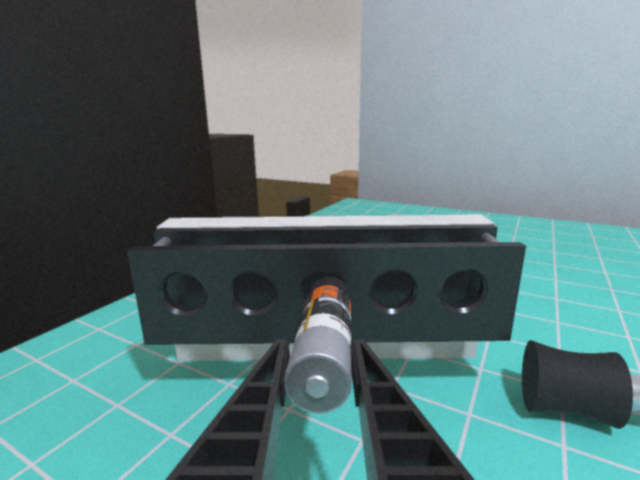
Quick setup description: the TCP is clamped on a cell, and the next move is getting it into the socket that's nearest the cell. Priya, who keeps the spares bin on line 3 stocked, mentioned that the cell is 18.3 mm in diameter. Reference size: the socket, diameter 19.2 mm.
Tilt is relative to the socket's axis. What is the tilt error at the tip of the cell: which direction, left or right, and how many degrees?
Right, 4°
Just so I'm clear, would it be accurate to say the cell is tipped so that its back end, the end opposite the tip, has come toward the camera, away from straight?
Yes
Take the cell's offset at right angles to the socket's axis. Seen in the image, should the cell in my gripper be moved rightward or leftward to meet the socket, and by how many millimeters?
Leftward, 3 mm
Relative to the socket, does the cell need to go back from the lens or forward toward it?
Back from the lens, 2 mm.
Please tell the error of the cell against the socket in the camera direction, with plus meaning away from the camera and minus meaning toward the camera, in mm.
-2 mm
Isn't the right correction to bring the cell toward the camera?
No
